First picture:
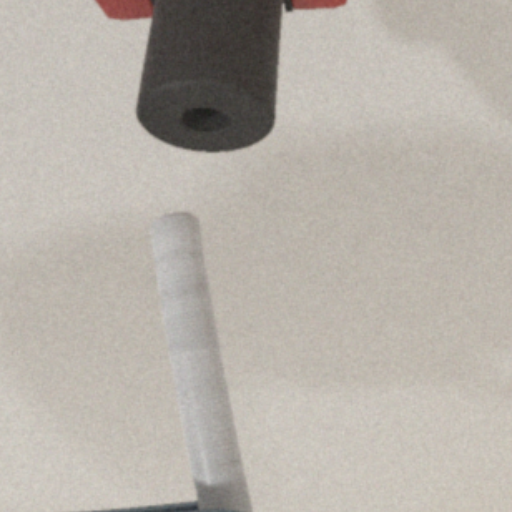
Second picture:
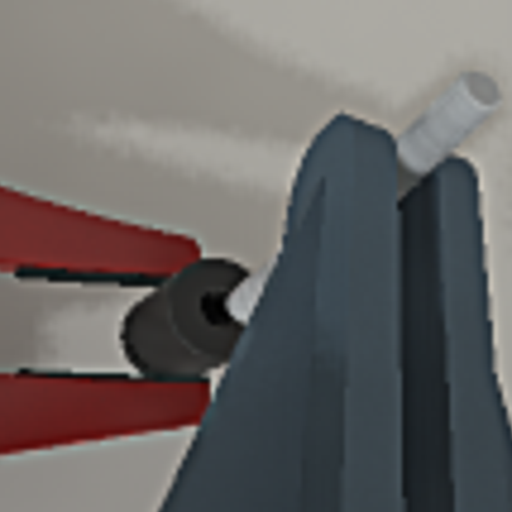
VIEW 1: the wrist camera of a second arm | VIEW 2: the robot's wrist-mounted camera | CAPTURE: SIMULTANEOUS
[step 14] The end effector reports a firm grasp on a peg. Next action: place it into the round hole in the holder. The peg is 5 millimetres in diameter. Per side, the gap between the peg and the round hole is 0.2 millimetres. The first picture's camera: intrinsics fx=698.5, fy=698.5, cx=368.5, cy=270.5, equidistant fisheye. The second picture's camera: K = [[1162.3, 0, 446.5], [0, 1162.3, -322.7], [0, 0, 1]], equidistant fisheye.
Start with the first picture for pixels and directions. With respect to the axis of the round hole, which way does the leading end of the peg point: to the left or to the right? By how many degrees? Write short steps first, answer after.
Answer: Leading end at [173, 218]
20 mm back along its center line: [207, 420]
If it were straight, that would be at [160, 422]
The difference has a component of 47.9 px to the right
At about 10.69 px/mm, that's 47.9 / 10.69 = 4.5 mm
Its back end leans asin(4.5 / 20) = 13° that way, so its leading end points to the left
=> Left, 13°
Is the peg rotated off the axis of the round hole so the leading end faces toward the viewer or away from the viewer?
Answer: Toward
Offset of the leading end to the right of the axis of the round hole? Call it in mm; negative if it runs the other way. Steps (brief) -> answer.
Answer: Leading end at [173, 218], round hole at [204, 121]
Gap along the axis ≈ 11.1 mm
Pushed straight in, it lands at [184, 120]
Its miss has a component of 20.5 px to the left
Scale that way ≈ 9.41 px/mm
Offset = 20.5 / 9.41 = 2.2 mm
=> -2.2
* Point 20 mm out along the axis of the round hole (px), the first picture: [189, 306]
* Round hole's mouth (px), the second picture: [219, 308]
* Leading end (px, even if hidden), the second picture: [243, 307]
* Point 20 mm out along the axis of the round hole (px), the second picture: [269, 278]
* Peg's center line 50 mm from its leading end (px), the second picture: [456, 114]
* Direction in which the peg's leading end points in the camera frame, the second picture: [-0.53, 0.73, 0.43]
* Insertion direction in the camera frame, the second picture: [-0.46, 0.63, 0.63]
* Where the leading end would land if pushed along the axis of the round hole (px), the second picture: [217, 322]
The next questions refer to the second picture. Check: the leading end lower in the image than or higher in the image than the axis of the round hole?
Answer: Lower
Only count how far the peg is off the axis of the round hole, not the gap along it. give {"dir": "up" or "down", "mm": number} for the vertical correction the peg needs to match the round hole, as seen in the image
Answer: {"dir": "up", "mm": 2.2}
